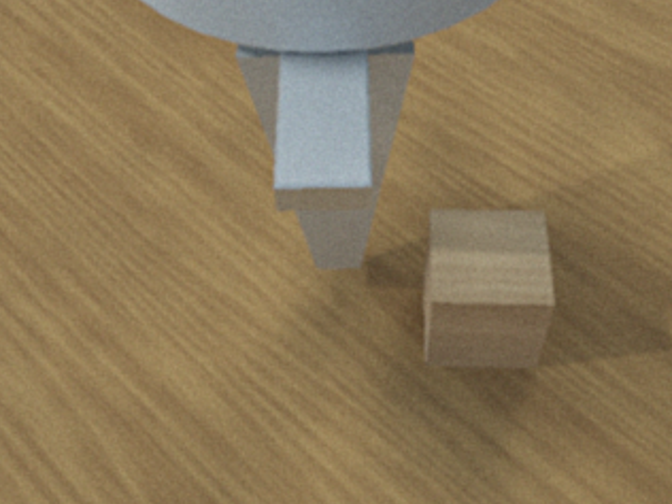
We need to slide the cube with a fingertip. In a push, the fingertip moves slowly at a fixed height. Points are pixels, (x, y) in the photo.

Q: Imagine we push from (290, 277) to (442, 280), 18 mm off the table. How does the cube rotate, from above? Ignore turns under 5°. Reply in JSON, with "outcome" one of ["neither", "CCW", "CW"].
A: {"outcome": "neither"}
